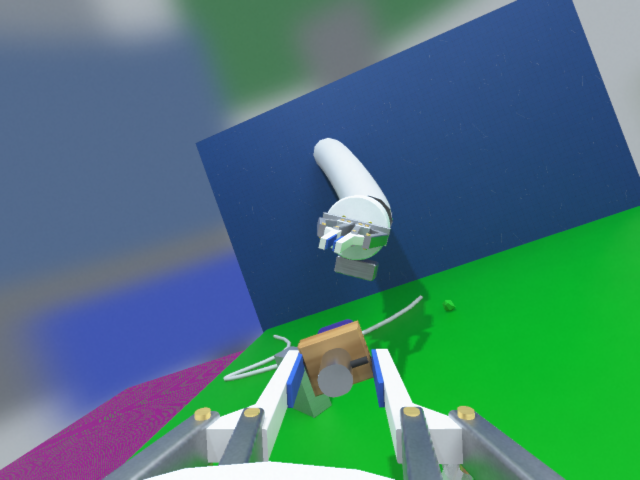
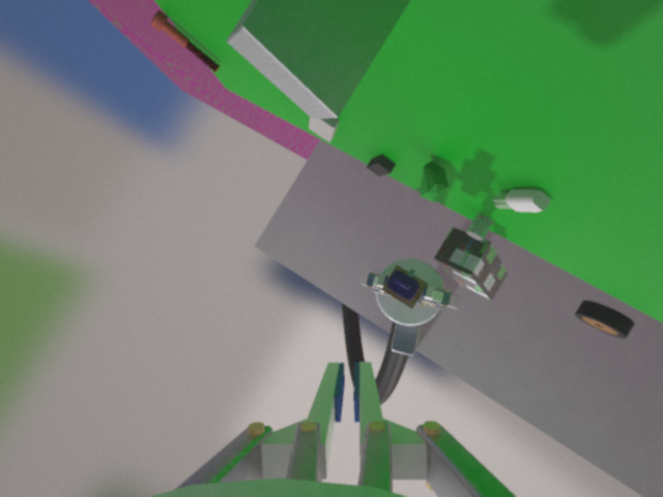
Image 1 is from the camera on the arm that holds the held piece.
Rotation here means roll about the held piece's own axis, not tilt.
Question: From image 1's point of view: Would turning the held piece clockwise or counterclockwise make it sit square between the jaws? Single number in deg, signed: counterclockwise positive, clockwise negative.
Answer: -17.6

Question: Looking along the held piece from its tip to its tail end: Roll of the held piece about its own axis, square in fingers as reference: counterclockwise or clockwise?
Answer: clockwise

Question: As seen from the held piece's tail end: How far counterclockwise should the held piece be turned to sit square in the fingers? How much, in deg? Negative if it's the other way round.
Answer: -17.6
